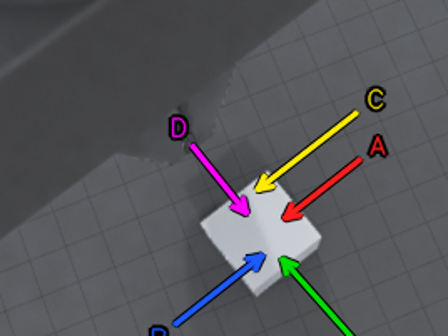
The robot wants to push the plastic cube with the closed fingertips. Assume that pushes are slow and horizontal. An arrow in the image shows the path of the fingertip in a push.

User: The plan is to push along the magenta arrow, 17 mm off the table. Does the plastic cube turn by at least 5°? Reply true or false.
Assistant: false
